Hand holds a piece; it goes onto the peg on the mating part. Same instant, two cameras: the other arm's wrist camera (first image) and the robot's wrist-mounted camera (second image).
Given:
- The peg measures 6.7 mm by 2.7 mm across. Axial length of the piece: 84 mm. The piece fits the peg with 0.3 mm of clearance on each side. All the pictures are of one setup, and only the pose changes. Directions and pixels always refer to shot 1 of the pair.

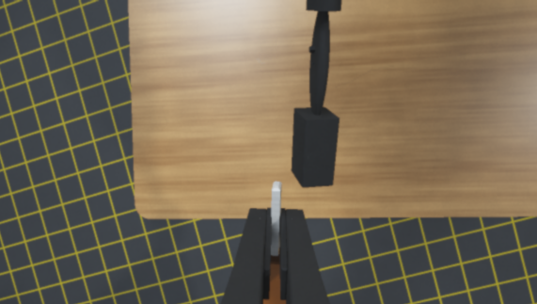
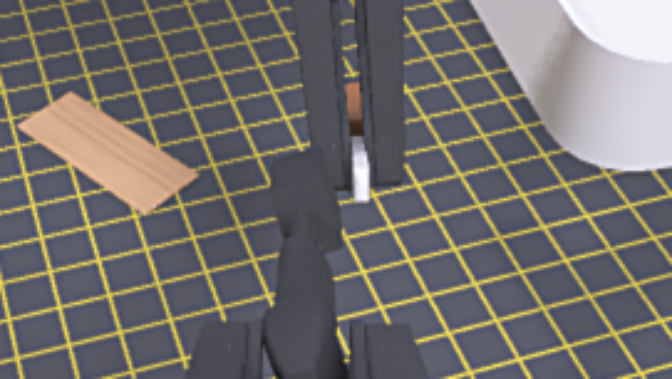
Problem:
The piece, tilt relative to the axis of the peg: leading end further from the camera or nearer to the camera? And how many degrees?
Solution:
0°
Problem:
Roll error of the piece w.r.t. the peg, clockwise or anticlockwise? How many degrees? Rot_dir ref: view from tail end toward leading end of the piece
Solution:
Anticlockwise, 16°
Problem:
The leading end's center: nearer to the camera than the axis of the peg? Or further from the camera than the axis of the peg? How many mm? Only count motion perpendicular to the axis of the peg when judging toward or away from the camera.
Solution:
Nearer, 2 mm

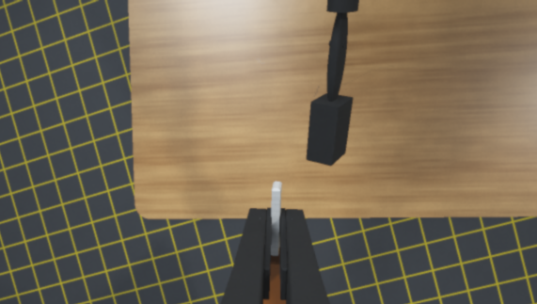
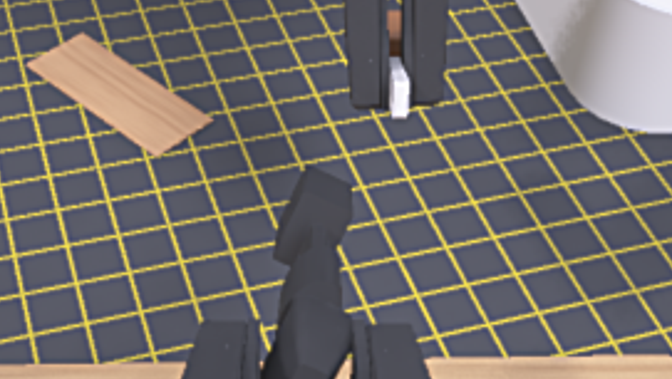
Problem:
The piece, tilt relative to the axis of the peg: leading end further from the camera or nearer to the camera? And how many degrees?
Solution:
Further, 3°
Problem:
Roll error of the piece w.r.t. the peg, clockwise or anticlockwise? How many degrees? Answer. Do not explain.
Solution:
Clockwise, 24°
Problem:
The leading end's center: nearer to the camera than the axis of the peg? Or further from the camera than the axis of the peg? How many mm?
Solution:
Further, 20 mm

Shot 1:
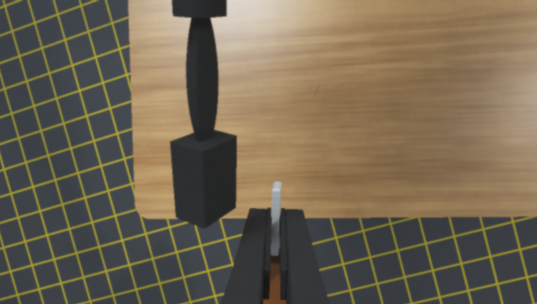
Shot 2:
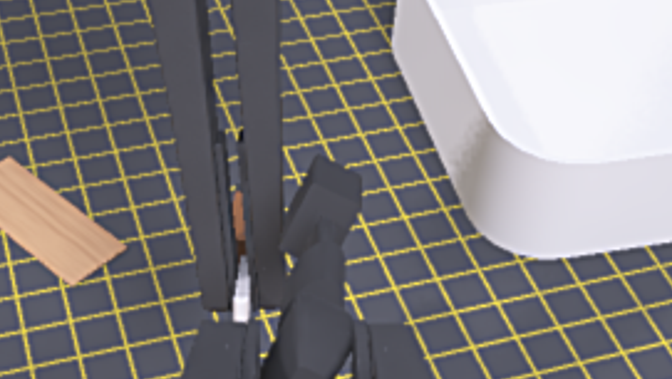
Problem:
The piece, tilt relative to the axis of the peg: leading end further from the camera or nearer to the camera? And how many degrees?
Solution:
Further, 2°
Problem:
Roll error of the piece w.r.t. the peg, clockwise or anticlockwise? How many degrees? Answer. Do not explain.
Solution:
Clockwise, 26°
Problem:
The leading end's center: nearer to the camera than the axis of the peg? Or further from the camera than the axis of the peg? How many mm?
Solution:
Nearer, 25 mm

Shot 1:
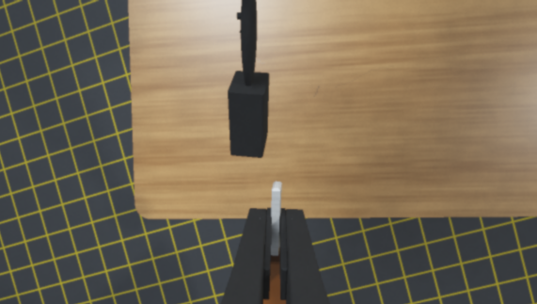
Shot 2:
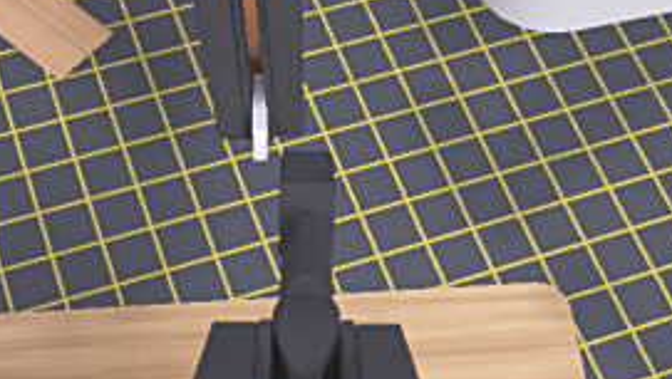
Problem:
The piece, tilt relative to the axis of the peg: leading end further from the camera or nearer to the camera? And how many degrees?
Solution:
Further, 15°
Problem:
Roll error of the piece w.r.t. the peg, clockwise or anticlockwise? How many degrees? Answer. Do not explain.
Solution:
Clockwise, 1°
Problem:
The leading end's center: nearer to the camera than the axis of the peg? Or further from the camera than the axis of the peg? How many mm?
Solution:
Further, 2 mm

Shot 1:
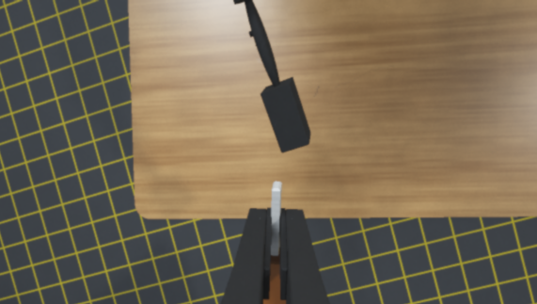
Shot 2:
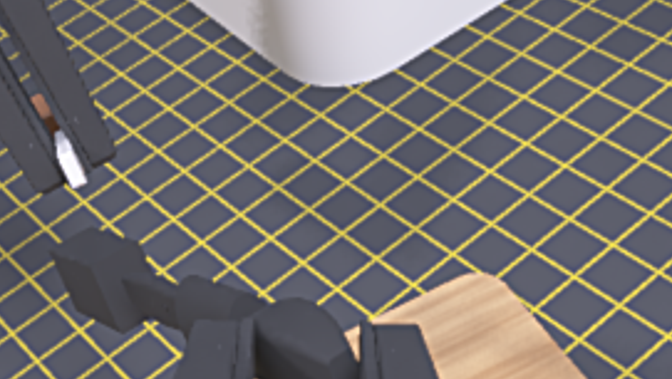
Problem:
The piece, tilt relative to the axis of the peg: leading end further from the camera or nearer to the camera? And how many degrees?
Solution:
Nearer, 3°
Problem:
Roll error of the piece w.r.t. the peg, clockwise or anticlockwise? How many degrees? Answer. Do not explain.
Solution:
Clockwise, 2°
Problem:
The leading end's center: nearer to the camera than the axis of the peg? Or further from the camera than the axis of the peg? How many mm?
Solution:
Further, 16 mm

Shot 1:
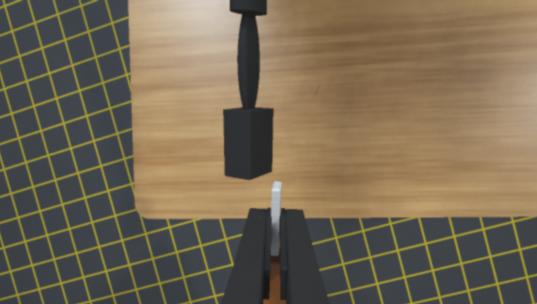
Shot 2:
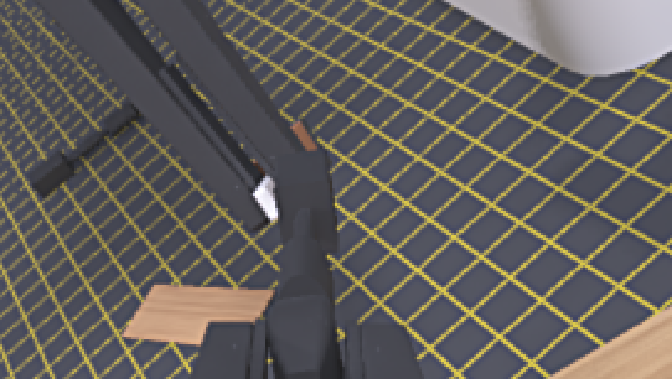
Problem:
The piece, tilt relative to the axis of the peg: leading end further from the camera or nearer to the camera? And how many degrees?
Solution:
Nearer, 9°
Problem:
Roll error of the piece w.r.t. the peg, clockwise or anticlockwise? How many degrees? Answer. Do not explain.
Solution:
Clockwise, 26°
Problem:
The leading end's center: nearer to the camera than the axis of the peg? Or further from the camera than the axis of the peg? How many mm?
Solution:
Further, 2 mm
